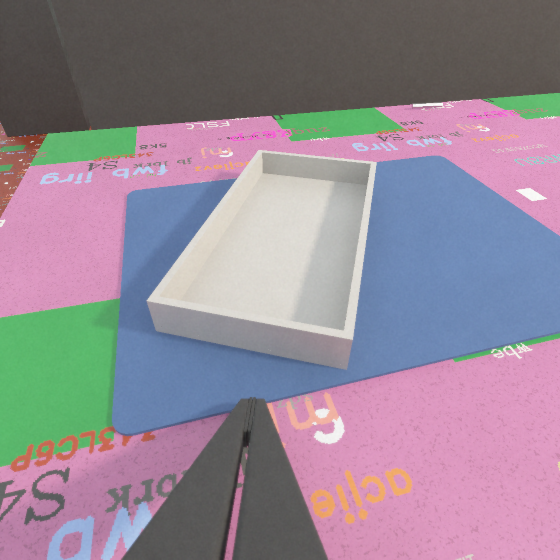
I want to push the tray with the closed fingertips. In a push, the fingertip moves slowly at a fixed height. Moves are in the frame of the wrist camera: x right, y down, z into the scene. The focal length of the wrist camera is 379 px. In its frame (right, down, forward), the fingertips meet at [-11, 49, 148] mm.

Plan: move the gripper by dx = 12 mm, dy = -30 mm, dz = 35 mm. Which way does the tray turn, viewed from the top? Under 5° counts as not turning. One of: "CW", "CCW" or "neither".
neither
